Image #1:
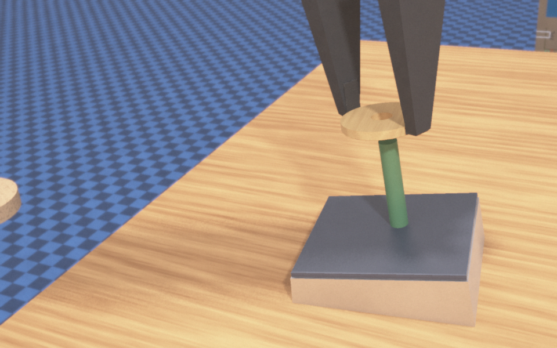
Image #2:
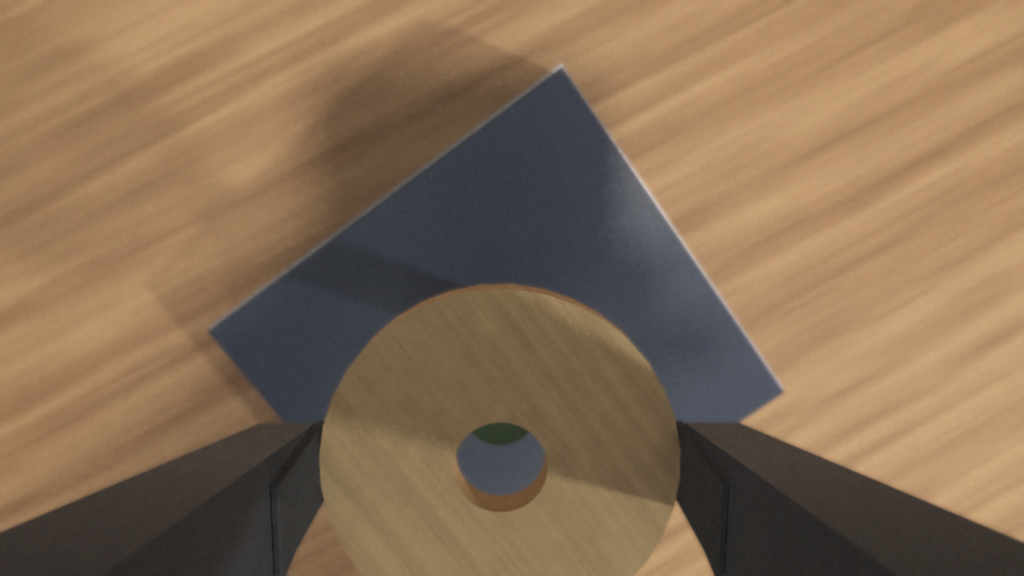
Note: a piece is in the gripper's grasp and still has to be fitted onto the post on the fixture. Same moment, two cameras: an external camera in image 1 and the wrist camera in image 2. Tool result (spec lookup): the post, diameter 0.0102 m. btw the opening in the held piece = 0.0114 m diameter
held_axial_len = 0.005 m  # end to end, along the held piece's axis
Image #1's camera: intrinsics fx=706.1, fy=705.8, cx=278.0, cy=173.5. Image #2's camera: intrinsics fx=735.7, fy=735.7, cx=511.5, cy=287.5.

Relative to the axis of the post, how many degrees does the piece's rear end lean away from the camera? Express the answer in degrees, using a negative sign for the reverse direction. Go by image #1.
2
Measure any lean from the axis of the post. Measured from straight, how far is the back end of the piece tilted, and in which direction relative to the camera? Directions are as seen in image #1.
2°, away from the camera
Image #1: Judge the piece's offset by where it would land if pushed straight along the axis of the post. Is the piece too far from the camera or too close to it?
Too close to the camera, by 1.3 mm.
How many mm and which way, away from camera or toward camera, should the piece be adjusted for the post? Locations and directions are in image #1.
1.3 mm away from the camera.
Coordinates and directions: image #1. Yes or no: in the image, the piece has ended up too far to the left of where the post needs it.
Yes
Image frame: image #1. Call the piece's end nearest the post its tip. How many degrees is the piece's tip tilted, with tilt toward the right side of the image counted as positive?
-2°
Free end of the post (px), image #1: [387, 140]
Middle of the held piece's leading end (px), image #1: [382, 124]
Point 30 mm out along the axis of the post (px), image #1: [380, 87]
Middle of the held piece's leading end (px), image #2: [500, 453]
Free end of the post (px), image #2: [500, 411]
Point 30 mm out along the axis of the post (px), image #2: [500, 518]
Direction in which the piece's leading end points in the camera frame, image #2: [-0.01, -0.14, 0.99]
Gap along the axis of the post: 9.9 mm
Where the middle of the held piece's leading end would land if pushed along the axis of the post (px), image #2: [500, 423]
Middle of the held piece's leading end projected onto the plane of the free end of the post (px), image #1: [385, 142]
